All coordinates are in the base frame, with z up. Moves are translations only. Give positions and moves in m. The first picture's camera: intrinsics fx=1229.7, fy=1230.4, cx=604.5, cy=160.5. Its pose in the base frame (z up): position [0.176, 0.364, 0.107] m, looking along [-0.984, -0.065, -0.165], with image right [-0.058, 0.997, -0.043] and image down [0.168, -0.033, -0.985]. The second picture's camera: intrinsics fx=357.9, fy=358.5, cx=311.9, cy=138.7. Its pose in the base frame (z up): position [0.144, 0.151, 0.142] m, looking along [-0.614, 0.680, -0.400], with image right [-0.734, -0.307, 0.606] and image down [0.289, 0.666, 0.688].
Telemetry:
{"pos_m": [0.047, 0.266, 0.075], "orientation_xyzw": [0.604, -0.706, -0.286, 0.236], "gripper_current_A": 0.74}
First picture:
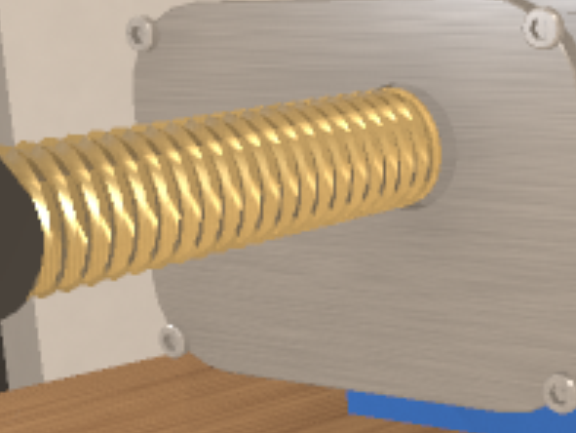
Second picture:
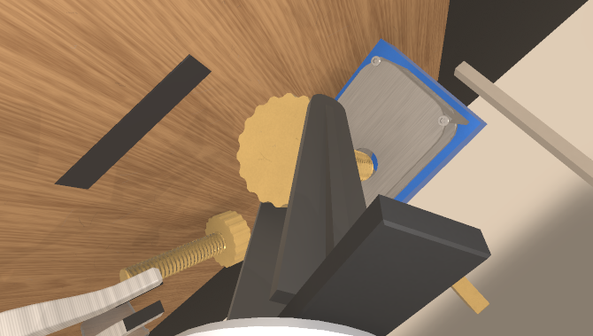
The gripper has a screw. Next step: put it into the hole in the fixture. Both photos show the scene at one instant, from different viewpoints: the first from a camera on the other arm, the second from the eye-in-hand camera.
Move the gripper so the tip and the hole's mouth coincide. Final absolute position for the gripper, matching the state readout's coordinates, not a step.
[0.043, 0.265, 0.074]
